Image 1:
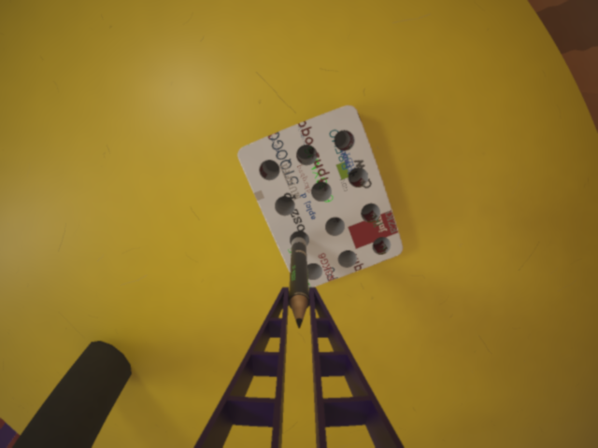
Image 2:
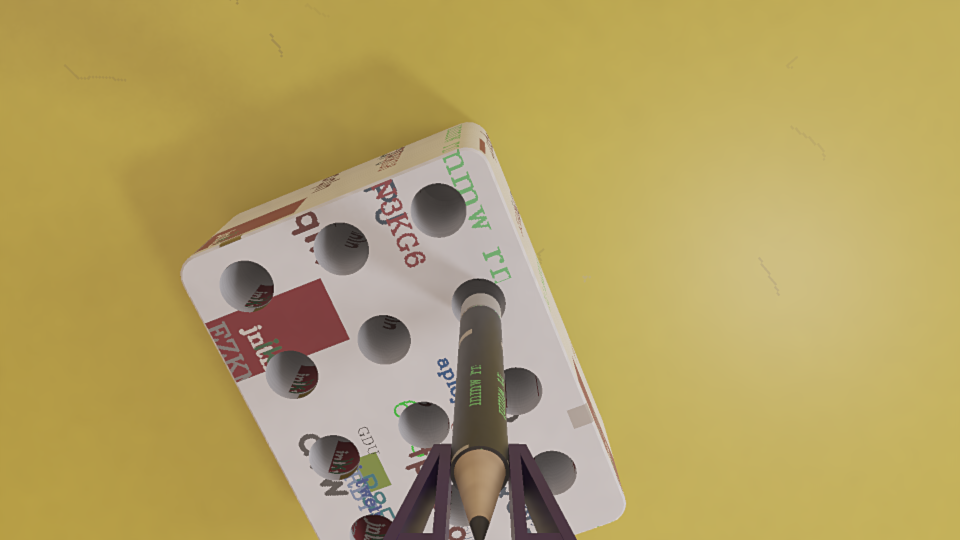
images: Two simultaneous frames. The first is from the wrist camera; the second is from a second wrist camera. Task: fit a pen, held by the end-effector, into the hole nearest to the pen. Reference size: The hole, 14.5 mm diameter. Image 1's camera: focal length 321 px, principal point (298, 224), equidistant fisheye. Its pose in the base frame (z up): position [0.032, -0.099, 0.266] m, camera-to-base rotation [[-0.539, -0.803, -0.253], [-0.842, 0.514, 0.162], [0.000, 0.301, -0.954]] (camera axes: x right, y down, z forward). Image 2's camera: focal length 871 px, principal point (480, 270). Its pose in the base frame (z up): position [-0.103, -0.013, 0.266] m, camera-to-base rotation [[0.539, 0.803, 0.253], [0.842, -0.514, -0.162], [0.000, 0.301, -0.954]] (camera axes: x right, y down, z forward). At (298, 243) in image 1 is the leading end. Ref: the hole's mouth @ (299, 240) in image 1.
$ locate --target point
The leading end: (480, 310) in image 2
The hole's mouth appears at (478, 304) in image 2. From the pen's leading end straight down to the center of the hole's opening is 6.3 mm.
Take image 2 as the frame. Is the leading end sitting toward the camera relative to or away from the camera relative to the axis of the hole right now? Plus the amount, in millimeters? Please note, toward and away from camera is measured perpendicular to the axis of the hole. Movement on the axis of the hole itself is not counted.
toward, 0.4 mm
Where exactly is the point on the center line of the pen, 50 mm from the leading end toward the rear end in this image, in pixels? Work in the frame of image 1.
(298, 275)
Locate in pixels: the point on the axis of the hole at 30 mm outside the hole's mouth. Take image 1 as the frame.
(299, 256)
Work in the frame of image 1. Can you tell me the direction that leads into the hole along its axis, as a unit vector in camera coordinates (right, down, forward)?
[0.00, -0.30, 0.95]
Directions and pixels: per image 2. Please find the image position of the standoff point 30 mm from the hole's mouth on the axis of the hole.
(478, 347)
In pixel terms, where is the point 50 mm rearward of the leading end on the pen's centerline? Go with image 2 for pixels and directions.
(480, 395)
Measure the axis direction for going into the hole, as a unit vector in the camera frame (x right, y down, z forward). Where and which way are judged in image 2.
[0.00, -0.30, 0.95]
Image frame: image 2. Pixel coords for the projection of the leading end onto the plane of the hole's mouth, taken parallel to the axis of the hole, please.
(480, 302)
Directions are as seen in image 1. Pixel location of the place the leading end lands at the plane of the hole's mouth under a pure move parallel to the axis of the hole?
(298, 240)
